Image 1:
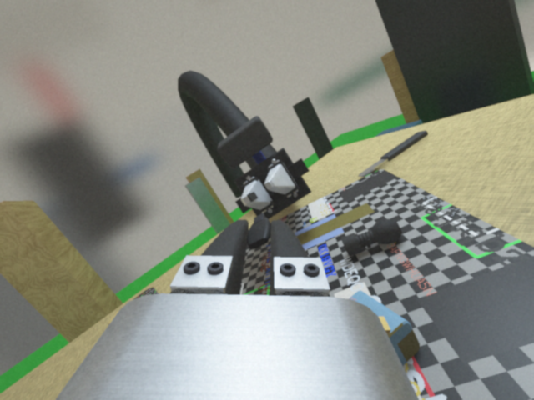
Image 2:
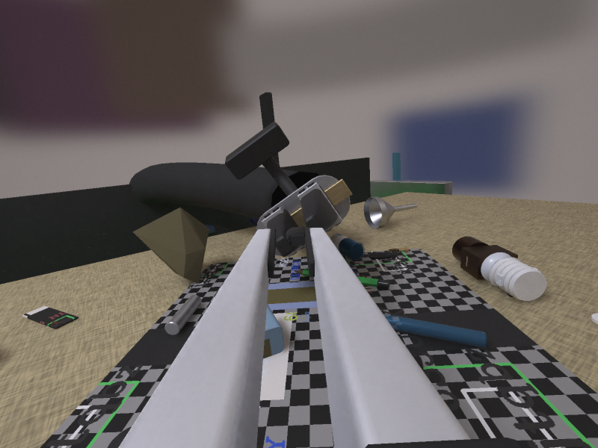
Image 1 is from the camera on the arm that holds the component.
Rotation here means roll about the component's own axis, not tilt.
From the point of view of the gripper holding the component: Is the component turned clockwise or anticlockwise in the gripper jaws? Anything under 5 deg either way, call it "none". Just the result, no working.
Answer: anticlockwise

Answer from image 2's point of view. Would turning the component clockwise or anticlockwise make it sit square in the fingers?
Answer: anticlockwise

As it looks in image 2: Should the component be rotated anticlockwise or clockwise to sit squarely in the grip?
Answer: anticlockwise

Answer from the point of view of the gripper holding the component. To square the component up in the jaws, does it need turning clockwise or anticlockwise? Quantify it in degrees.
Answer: clockwise, 30 deg
